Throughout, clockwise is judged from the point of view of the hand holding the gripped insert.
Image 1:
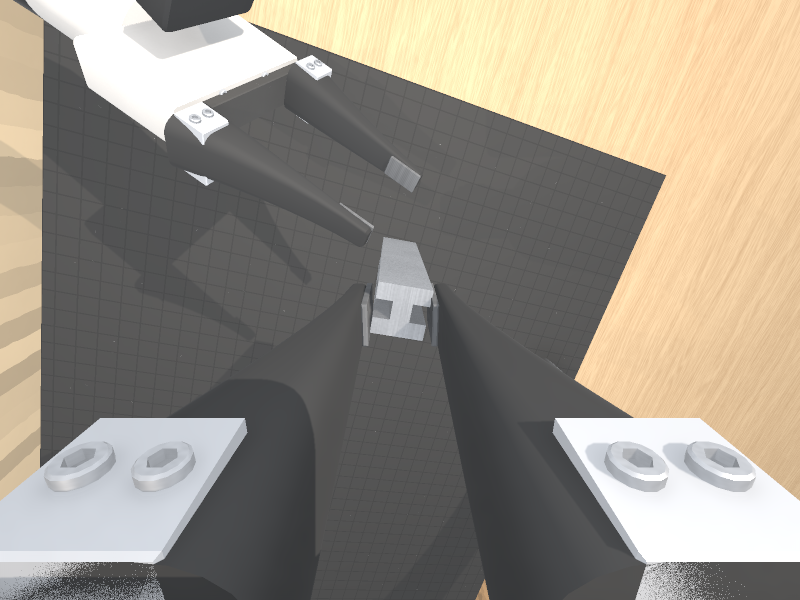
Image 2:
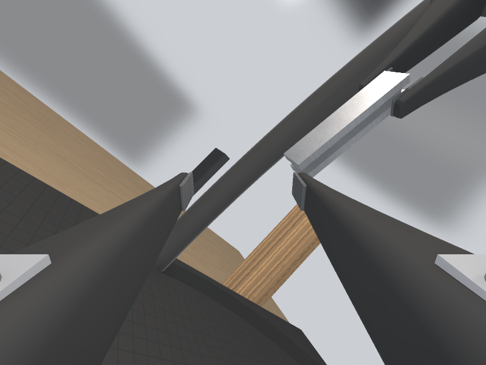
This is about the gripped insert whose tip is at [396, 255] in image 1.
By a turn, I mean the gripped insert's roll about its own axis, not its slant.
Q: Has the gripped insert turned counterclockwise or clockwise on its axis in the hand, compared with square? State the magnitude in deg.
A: 10° clockwise
